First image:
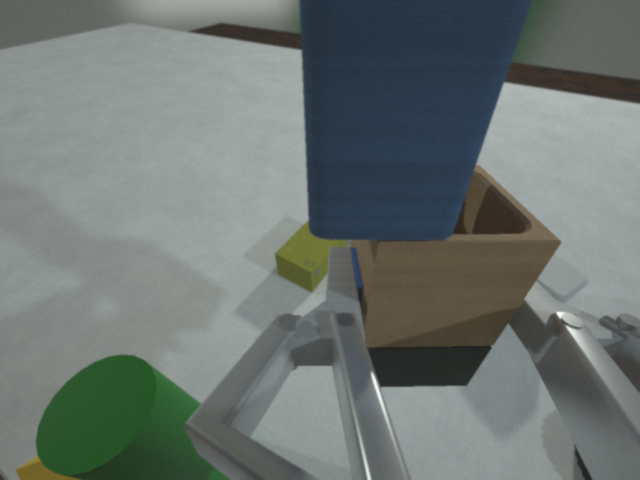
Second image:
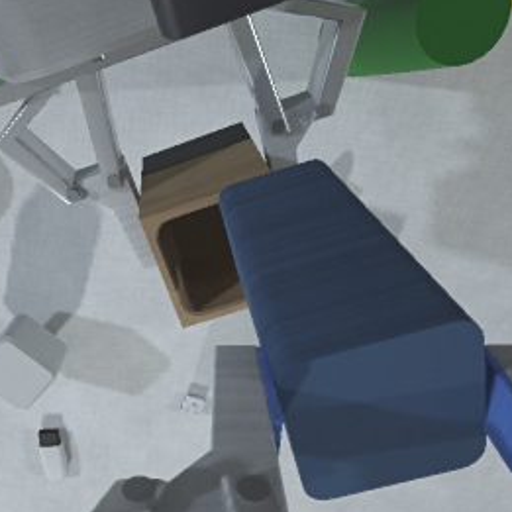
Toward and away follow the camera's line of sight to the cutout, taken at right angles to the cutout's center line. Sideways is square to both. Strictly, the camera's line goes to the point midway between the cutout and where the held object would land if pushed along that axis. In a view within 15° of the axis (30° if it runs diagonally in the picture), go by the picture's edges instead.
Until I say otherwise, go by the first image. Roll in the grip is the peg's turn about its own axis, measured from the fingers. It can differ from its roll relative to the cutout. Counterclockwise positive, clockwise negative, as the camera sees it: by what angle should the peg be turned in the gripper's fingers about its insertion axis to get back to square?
-17°

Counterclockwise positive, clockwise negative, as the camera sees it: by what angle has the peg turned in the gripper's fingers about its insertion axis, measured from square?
17°

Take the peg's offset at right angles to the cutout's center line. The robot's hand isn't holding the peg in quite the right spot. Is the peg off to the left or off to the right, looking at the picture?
It's off to the left.

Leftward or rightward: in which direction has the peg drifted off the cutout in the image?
Leftward

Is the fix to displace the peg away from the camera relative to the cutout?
Yes

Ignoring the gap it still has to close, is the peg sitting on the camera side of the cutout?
Yes

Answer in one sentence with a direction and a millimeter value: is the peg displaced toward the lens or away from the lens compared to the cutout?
It is displaced 12.4 mm toward the lens.

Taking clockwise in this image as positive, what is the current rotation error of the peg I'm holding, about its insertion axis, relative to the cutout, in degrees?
+2°

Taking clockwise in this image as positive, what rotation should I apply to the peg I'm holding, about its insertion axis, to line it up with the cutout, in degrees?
-2°
